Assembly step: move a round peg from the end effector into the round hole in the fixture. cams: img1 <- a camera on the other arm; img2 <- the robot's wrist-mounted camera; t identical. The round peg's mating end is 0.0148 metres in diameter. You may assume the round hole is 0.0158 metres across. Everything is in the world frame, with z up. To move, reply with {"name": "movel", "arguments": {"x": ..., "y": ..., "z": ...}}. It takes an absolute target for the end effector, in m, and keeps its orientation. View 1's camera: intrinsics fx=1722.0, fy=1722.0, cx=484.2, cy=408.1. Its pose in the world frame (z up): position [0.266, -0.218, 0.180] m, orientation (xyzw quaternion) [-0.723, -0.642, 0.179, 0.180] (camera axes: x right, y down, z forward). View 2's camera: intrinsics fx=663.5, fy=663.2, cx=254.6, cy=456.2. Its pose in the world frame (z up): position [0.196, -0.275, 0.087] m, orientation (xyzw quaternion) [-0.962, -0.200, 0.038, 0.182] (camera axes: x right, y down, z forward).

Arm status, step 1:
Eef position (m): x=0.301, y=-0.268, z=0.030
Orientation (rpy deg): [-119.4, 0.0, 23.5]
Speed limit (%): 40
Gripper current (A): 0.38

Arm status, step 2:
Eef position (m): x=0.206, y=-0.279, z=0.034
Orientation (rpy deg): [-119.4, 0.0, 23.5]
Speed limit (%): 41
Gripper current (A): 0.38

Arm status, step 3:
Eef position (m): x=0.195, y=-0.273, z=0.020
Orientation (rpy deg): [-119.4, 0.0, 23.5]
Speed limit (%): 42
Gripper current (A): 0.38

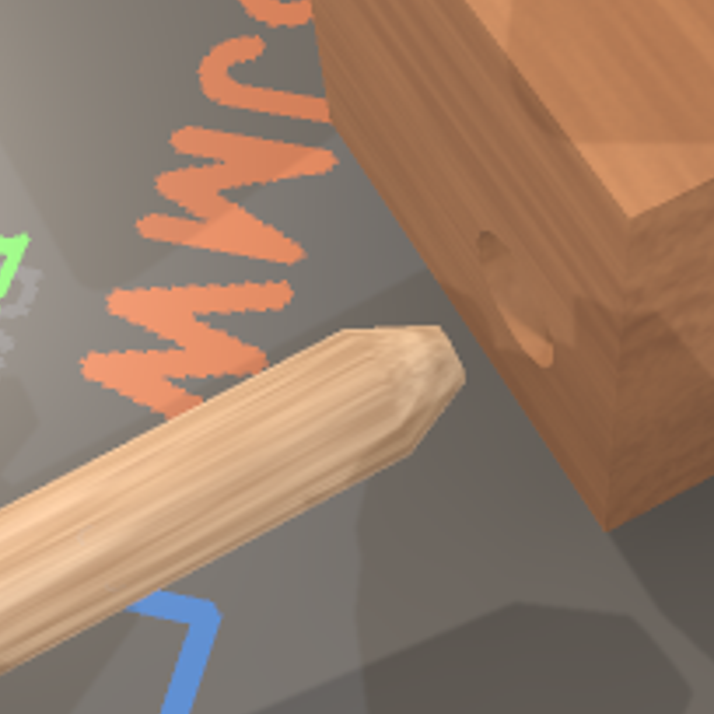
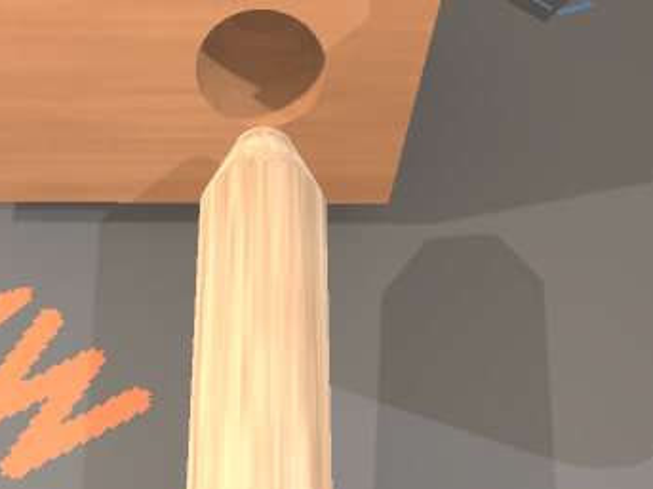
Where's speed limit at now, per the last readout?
42%

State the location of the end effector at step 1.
x=0.301, y=-0.268, z=0.030
